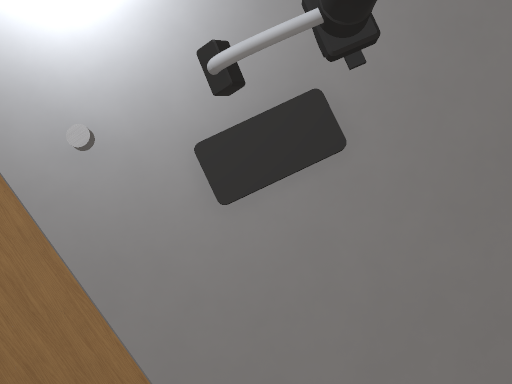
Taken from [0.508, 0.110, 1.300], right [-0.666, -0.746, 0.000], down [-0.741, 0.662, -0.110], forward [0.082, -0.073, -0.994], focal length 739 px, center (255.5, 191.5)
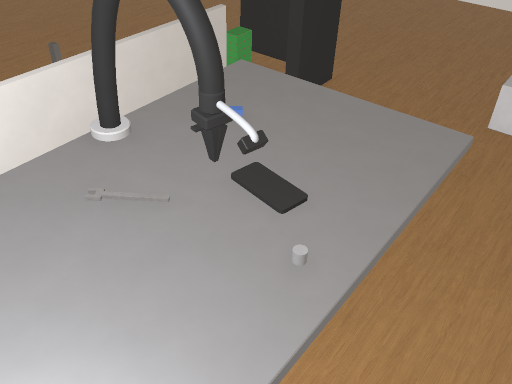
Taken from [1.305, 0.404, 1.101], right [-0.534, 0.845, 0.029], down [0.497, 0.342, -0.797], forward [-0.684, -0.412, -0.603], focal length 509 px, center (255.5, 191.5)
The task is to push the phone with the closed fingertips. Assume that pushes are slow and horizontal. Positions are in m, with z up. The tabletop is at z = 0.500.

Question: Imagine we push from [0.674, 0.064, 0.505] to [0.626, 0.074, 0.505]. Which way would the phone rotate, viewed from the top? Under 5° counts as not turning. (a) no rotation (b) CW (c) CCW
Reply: c
